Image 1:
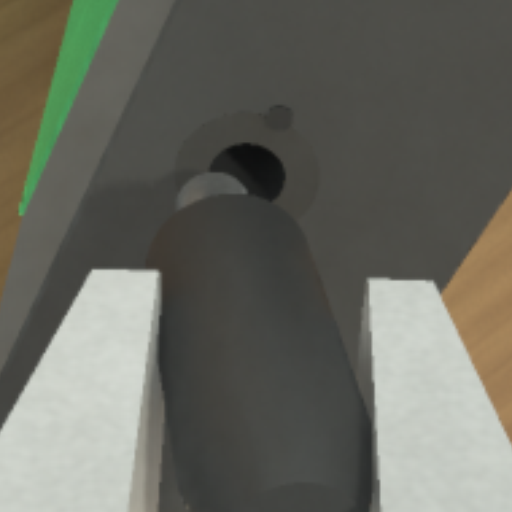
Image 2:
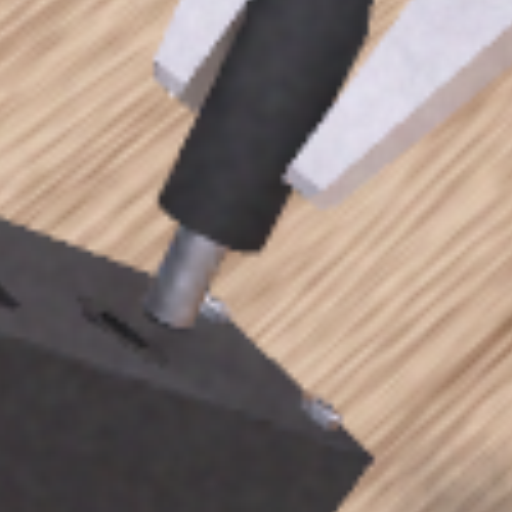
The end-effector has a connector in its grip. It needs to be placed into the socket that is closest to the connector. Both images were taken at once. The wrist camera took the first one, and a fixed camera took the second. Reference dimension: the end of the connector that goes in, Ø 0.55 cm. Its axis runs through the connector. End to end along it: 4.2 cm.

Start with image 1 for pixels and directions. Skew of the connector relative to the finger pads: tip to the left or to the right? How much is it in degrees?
9° left

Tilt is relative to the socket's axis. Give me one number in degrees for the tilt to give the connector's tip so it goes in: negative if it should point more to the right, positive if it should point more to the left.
-8°

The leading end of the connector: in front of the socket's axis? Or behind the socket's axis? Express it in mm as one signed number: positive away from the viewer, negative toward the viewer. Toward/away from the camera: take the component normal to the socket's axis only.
0

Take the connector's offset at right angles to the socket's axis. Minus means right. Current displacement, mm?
3 mm

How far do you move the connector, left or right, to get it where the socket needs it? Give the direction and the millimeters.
3 mm right

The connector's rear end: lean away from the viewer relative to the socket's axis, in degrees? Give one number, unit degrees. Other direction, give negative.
-8
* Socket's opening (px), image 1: (246, 176)
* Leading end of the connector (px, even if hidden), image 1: (211, 201)
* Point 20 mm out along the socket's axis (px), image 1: (237, 336)
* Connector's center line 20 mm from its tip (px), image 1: (245, 335)
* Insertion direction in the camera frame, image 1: [0.02, -0.64, 0.77]
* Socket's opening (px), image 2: (123, 330)
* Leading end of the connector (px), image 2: (162, 321)
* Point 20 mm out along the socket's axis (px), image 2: (242, 168)
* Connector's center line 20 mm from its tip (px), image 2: (249, 143)
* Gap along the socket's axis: 3 mm
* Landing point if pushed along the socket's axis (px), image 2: (144, 346)
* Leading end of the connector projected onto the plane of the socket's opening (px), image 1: (213, 179)
